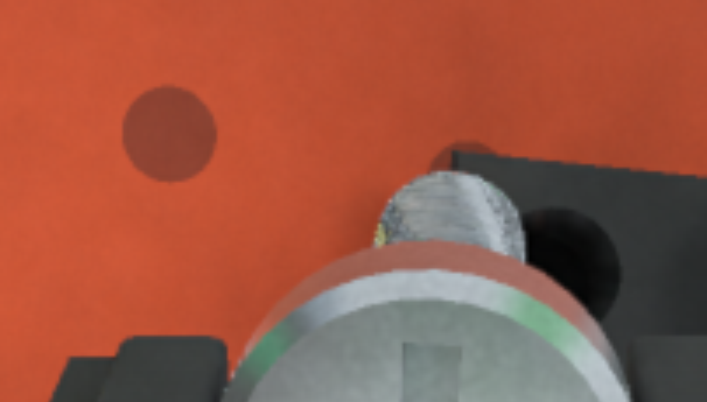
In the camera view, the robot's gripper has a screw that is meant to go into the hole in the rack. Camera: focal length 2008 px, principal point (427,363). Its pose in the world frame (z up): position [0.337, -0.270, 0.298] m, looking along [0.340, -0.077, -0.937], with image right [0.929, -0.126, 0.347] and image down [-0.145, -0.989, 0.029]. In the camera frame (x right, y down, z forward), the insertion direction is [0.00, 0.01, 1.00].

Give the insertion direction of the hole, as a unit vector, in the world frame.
[0.34, -0.08, -0.94]
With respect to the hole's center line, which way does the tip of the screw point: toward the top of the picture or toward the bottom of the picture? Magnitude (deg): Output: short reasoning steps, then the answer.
Tip at (449,241)
50 mm back along its center line: (436,371)
If it were straight, that would be at (456,199)
The difference has a component of 170.5 px toward the bottom of the picture
At about 12.12 px/mm, that's 170.5 / 12.12 = 14.1 mm
Its tail end leans asin(14.1 / 50) = 16° that way, so its tip points toward the top of the picture
Final answer: 16° up
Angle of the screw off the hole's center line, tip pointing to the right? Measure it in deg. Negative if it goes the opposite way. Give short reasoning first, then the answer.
Tip at (449,241)
50 mm back along its center line: (436,371)
If it were straight, that would be at (456,199)
The difference has a component of 19.8 px to the left
At about 12.14 px/mm, that's 19.8 / 12.14 = 1.6 mm
Its tail end leans asin(1.6 / 50) = 2° that way, so its tip points to the right
Final answer: 2
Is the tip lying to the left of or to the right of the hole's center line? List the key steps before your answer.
Tip at (449,241), hole at (553,274)
Gap along the axis ≈ 44.5 mm
Pushed straight in, it lands at (445,265)
Its miss has a component of 108.0 px to the left
Scale that way ≈ 7.76 px/mm
Offset = 108.0 / 7.76 = 13.9 mm
Final answer: Left
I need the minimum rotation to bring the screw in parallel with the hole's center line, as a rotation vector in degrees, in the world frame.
[-15, 4, -6]
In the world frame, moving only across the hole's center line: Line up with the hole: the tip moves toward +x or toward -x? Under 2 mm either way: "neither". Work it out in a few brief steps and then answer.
Move to the right ≈ 13.9 mm, along [0.93, -0.13, 0.35]
Move toward the bottom of the picture ≈ 1.1 mm, along [-0.15, -0.99, 0.04]
x: 13.9 × 0.93 + 1.1 × -0.15 = 12.8 mm
Final answer: +x
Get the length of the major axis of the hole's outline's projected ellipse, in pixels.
134
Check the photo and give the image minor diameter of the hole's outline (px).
133
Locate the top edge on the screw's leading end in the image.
(449,174)
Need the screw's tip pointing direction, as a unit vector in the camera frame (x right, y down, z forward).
[0.03, -0.27, 0.96]
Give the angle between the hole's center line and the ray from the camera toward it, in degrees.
5
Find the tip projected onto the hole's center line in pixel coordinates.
(579,252)
